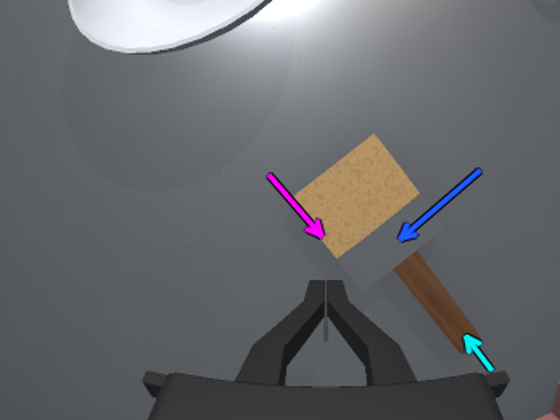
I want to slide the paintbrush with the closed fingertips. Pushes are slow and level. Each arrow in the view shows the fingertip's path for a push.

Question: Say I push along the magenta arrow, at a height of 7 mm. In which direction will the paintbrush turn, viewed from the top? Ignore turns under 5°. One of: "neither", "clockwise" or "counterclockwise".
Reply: counterclockwise
